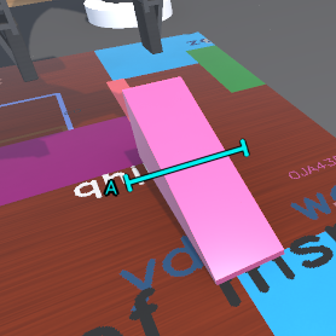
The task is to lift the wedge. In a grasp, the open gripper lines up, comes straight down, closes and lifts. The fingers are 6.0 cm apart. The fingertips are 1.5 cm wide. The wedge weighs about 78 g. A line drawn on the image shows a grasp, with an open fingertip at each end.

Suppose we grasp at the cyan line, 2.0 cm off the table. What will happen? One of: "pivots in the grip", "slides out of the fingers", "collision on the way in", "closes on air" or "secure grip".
secure grip
